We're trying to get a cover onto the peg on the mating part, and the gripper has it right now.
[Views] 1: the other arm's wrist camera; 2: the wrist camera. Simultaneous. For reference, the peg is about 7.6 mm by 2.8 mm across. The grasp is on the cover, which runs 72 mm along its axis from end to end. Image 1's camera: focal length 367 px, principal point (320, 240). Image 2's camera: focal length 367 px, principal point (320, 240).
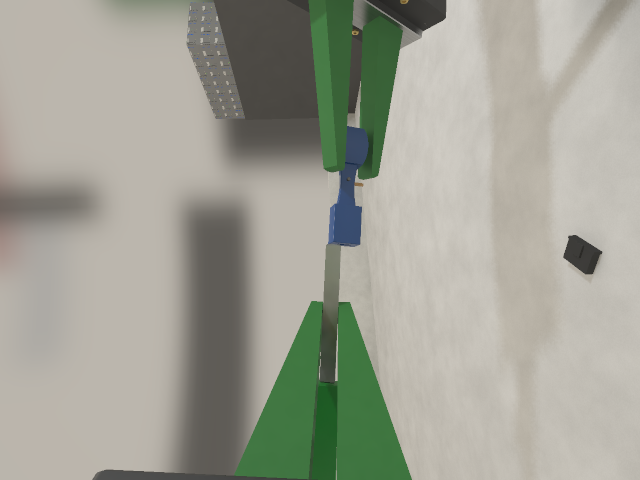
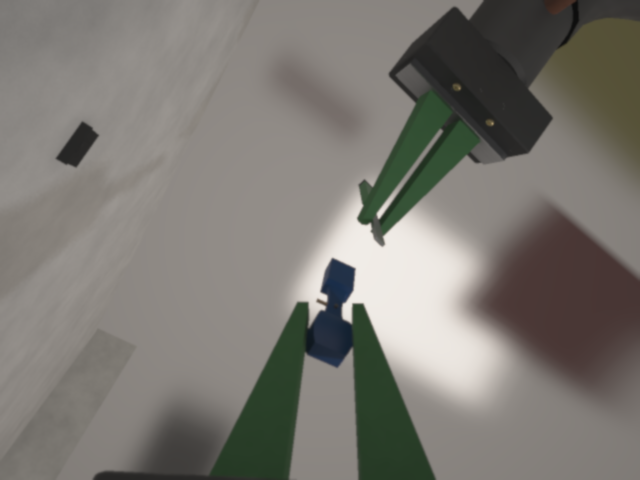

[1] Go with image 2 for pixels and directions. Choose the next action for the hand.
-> Tilt the cover's rear end 5° right and 4° towards the camera, pivoting on its leading end. Turn it 19° clockwise, as seen from its rear end. Move the cover 25.8 mm right and 14.9 mm towards the camera. Then push it straight on.
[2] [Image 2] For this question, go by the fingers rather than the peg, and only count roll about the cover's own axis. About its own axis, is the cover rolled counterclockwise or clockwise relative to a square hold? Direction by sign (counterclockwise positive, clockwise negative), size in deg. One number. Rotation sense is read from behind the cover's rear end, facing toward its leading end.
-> -25
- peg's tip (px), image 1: (333, 244)
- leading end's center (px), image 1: (344, 244)
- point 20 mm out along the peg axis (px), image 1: (335, 205)
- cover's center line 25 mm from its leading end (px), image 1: (346, 203)
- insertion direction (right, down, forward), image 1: [-0.05, 1.00, -0.05]
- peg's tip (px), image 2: (379, 242)
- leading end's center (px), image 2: (340, 269)
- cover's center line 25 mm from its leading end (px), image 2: (336, 293)
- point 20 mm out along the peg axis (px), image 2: (383, 257)
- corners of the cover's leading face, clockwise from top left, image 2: (332, 256), (356, 267), (347, 281), (324, 270)
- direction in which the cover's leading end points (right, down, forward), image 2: [0.13, -0.47, 0.87]
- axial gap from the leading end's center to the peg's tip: 1.1 mm
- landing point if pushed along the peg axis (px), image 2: (340, 268)
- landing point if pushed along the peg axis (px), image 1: (343, 246)
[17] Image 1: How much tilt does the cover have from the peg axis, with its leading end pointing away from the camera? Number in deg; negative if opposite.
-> -7
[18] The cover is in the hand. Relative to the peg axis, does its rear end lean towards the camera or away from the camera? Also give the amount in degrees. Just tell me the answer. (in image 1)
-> 7° away
